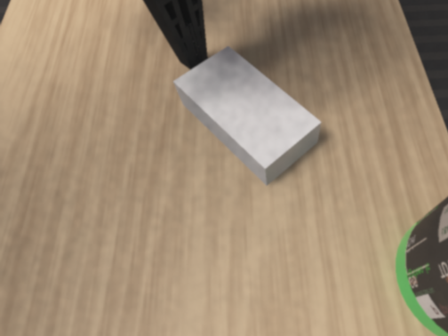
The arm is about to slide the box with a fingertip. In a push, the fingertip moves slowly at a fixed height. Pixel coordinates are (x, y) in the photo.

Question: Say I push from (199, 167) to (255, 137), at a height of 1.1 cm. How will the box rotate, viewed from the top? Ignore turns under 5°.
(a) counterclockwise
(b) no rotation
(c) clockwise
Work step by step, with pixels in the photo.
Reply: In the photo, it goes mostly right.
The center of mass is at (246, 112).
The push's line passes below the center of mass.
Pushing right, below the center of mass, turns it counterclockwise.
Answer: a
